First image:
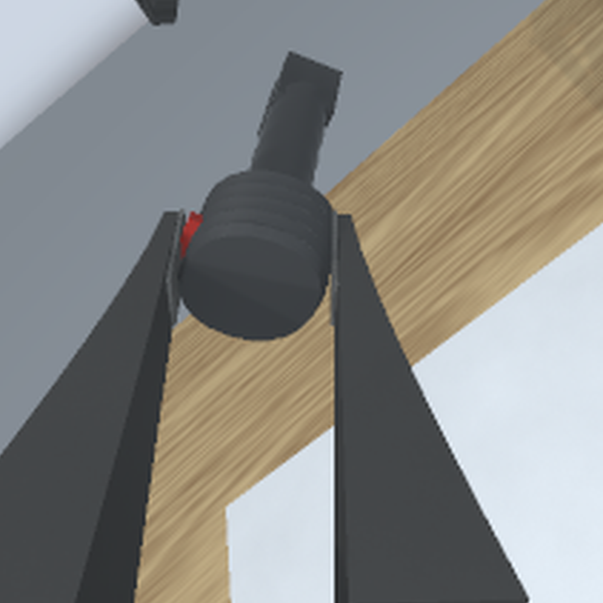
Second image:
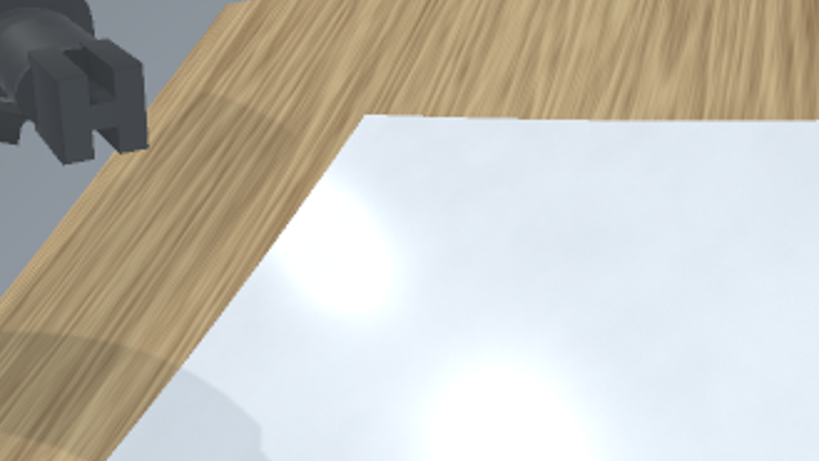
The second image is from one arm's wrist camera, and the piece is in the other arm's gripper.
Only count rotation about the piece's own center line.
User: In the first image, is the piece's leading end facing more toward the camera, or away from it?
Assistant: Away
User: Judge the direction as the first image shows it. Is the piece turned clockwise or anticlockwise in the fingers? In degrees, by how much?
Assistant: Clockwise, 19°
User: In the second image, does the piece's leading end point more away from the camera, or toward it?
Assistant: Toward
